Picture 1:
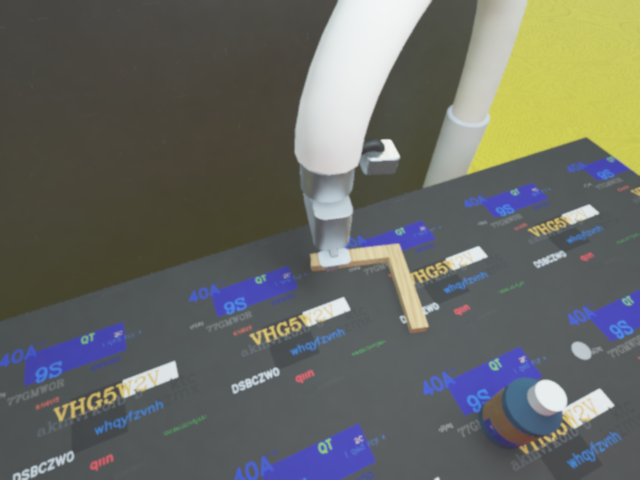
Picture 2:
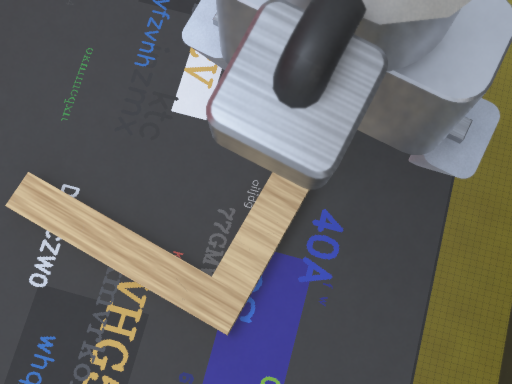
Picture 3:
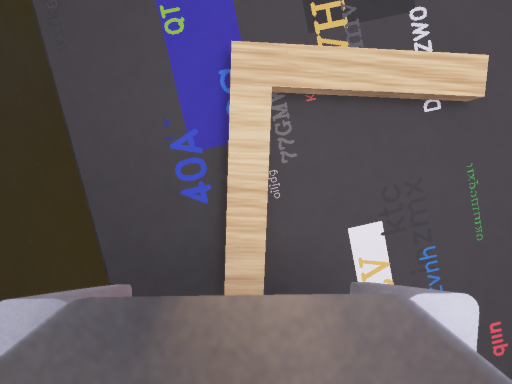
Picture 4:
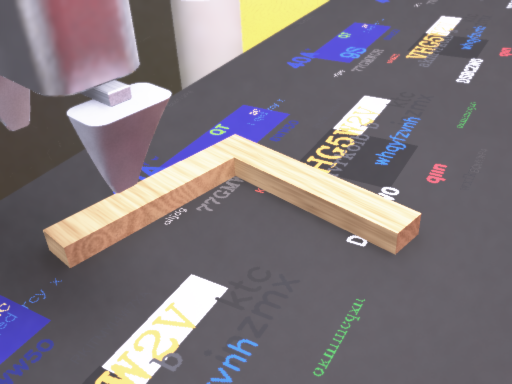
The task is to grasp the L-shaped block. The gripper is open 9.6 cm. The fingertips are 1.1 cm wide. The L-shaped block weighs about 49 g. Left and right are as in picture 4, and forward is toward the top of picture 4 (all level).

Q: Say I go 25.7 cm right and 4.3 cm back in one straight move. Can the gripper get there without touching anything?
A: No.
